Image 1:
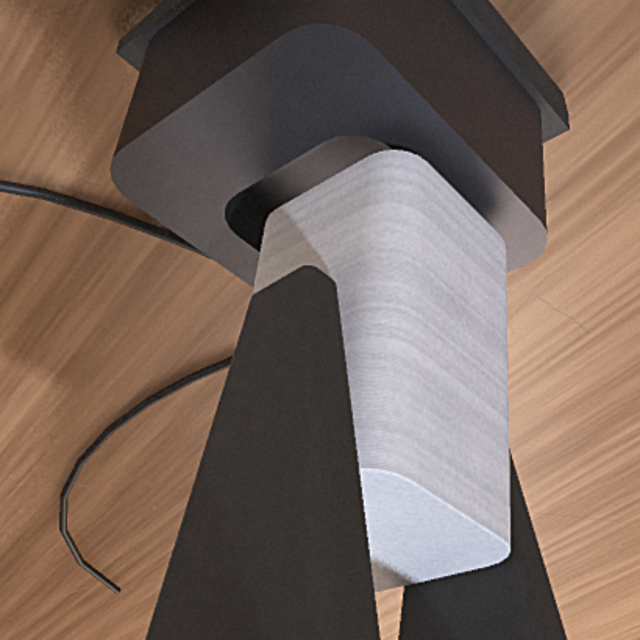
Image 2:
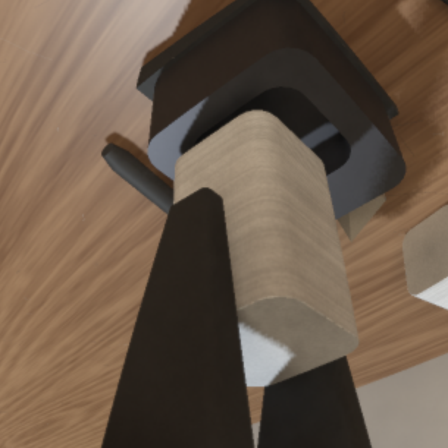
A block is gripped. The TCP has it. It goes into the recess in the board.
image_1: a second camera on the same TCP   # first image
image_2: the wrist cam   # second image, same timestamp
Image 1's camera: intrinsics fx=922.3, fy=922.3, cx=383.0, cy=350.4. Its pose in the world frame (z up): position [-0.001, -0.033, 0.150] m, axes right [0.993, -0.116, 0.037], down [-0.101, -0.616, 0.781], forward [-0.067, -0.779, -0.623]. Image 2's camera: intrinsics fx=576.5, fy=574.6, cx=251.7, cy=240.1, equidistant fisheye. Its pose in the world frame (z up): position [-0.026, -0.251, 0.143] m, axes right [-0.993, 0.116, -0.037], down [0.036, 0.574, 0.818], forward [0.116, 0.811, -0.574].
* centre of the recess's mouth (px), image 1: (349, 228)
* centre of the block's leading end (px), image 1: (386, 239)
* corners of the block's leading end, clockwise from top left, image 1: (249, 223), (402, 135), (520, 255), (373, 320)
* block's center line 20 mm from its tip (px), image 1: (377, 337)
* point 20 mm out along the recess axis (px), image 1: (339, 324)
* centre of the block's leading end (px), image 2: (250, 168)
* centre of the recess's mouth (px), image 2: (273, 151)
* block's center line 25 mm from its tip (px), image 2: (257, 242)
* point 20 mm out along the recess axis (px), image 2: (280, 206)
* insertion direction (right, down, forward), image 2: [-0.06, -0.77, 0.64]
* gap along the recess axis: 3.9 mm
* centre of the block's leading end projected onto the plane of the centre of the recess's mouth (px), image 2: (249, 158)
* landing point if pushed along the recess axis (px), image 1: (387, 221)

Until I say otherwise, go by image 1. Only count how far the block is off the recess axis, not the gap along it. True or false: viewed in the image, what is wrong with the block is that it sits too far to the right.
True

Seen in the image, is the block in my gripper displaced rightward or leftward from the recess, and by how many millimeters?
Rightward, 6.2 mm

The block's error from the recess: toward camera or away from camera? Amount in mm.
Toward camera, 2.7 mm.

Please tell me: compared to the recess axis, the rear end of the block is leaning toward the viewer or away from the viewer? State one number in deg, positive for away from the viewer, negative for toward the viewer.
-1

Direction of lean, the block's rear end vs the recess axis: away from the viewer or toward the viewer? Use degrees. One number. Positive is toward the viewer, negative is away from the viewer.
1
